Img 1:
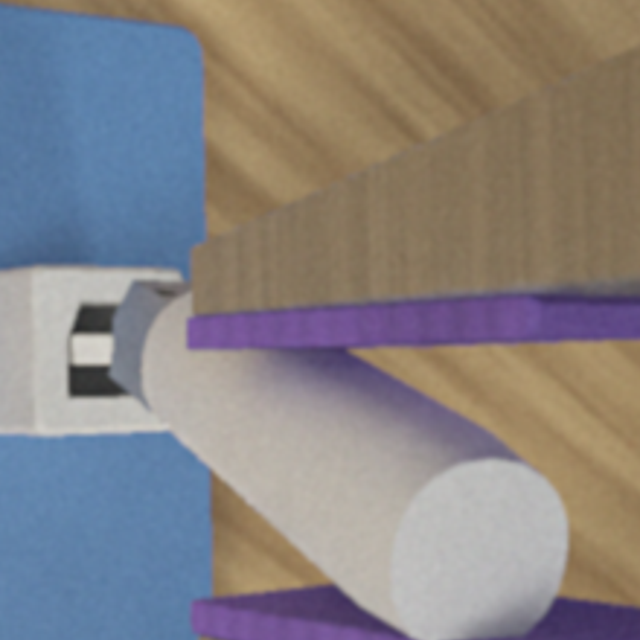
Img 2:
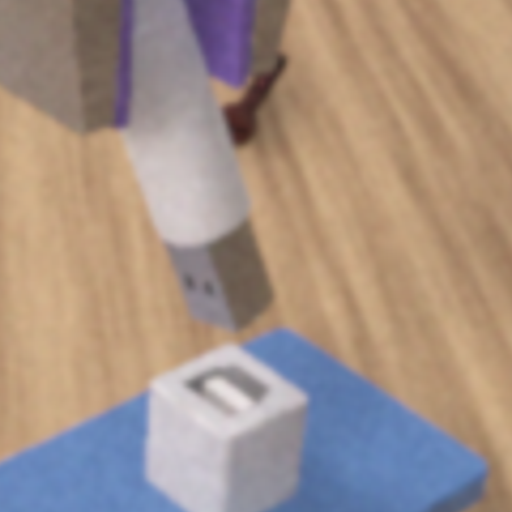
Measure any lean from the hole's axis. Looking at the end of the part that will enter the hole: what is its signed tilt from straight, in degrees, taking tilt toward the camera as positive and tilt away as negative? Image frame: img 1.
-17°
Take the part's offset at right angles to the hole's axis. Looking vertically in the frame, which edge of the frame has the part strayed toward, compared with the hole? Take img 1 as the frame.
The top edge
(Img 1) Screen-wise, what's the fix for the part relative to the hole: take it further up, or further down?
Take it further down on the screen.
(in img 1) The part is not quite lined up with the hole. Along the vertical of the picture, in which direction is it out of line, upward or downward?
Upward
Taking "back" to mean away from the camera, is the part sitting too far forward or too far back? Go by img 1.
too far forward
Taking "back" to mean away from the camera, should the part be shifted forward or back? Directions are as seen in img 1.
back
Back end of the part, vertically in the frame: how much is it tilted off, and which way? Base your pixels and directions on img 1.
12°, down
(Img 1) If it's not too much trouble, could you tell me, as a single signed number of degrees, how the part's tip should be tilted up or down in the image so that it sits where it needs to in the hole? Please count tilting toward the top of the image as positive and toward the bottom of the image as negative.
-12°
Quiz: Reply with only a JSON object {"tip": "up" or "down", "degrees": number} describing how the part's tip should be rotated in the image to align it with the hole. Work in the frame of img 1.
{"tip": "down", "degrees": 12}
